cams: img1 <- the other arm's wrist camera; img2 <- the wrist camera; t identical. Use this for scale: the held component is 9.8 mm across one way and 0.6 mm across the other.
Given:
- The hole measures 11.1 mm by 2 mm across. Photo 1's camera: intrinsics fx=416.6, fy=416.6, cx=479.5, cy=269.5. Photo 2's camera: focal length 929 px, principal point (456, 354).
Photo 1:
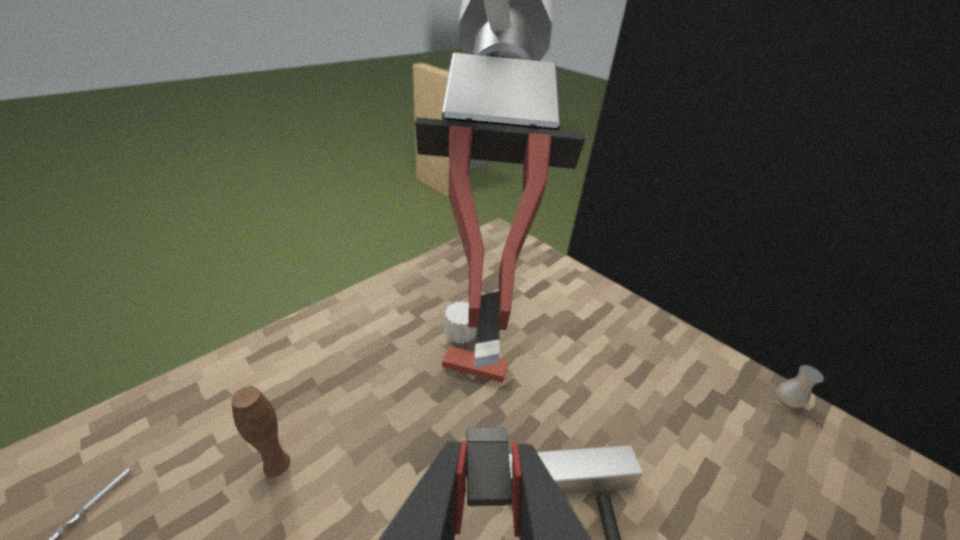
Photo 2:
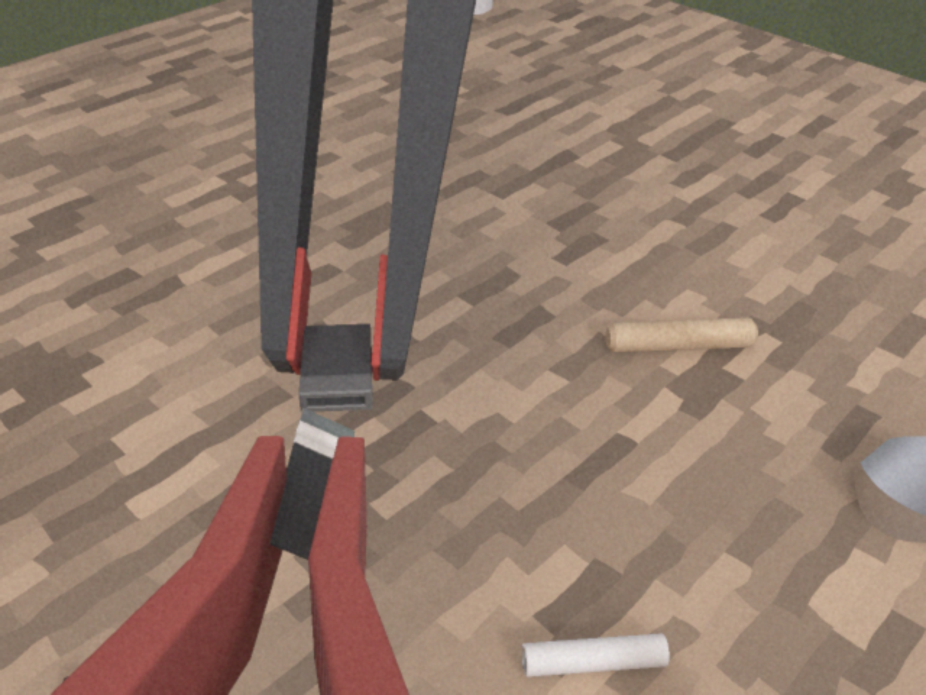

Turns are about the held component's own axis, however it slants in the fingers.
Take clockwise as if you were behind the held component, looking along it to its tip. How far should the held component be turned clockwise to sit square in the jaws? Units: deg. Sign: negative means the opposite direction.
-29
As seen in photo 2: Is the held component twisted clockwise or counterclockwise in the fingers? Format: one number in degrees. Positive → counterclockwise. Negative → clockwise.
-29
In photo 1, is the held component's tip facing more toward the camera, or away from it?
Toward
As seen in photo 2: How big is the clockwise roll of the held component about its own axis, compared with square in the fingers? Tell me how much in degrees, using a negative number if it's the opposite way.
+29
